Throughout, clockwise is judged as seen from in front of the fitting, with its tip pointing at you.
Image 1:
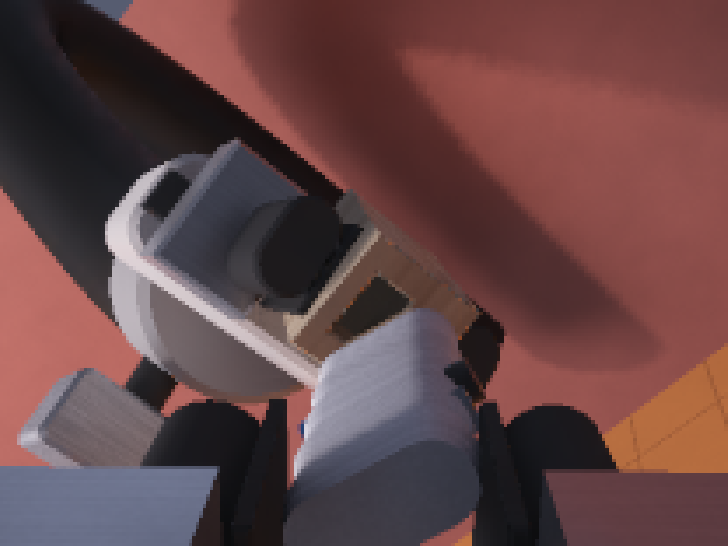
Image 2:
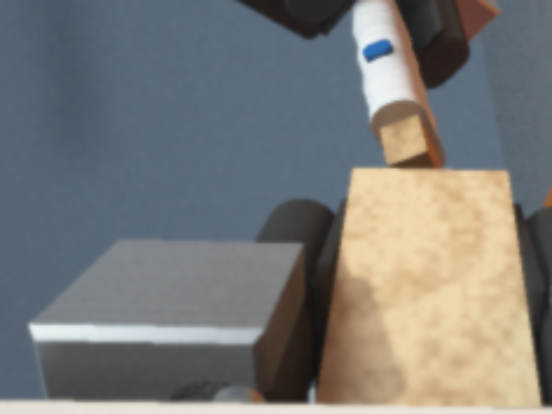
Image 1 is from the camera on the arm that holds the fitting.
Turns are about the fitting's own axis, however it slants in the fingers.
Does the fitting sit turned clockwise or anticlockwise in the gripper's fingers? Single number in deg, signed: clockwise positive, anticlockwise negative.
30.8
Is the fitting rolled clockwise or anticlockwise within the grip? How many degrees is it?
30.8 deg clockwise
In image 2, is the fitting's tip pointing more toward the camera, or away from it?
toward
